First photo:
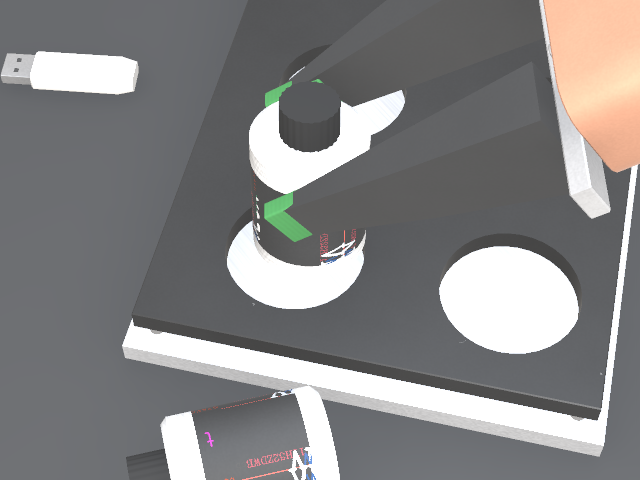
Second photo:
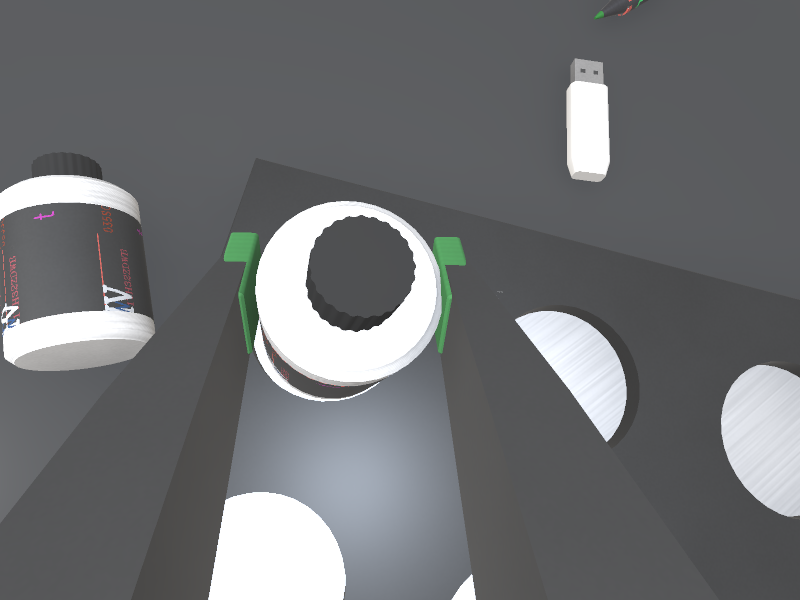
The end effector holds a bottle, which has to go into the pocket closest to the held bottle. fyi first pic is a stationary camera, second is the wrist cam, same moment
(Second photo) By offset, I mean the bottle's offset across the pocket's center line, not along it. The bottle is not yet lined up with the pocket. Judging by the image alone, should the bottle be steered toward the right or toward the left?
Toward the left
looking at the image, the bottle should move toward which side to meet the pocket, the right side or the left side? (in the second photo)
the left side
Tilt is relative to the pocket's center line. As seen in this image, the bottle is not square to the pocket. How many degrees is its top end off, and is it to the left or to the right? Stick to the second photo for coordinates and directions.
6.8 degrees, to the right
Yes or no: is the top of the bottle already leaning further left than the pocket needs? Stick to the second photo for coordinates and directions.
no
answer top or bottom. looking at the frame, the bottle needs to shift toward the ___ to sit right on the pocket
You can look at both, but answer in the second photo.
top
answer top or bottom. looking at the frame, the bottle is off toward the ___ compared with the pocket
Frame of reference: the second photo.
bottom
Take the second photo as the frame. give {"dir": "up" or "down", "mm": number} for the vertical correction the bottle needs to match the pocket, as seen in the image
{"dir": "up", "mm": 4.9}
